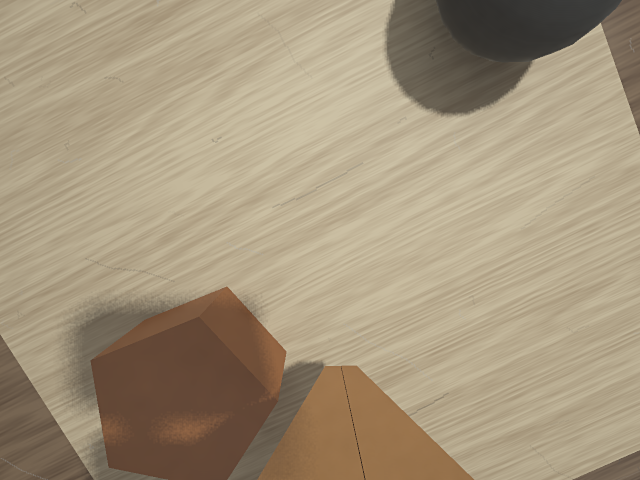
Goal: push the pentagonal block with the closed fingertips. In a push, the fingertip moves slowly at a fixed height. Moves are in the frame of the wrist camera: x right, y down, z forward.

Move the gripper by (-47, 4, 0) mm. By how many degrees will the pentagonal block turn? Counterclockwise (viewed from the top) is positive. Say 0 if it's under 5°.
0

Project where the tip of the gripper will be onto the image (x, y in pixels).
(216, 393)

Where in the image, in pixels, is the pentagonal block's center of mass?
(197, 379)

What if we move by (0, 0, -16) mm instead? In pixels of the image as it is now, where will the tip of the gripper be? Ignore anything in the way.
(343, 401)

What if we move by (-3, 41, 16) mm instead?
(330, 462)
